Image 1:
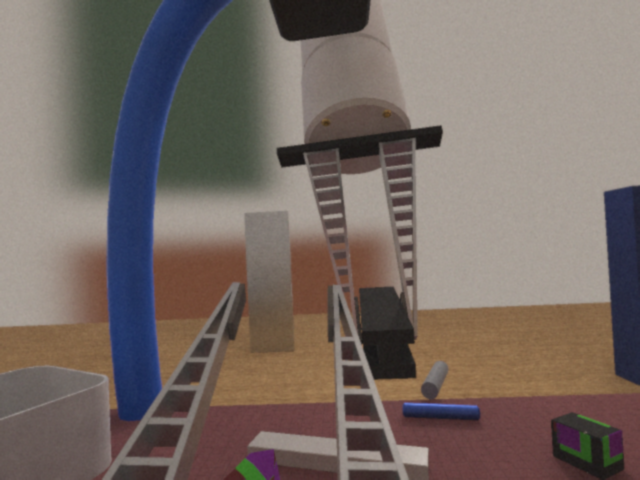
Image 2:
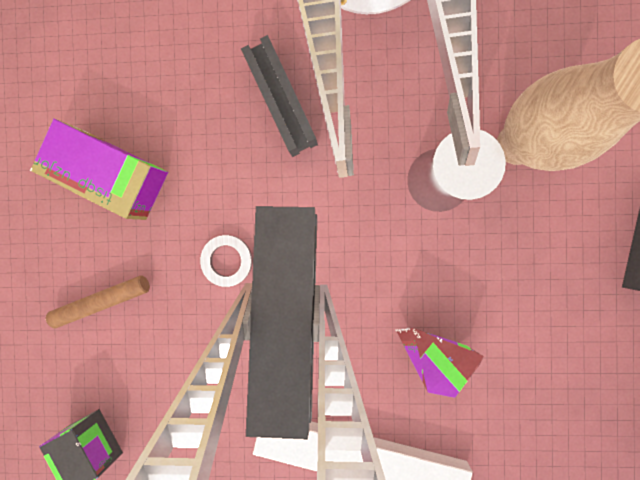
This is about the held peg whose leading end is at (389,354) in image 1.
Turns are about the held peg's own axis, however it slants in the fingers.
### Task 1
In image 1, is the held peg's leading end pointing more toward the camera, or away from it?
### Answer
toward
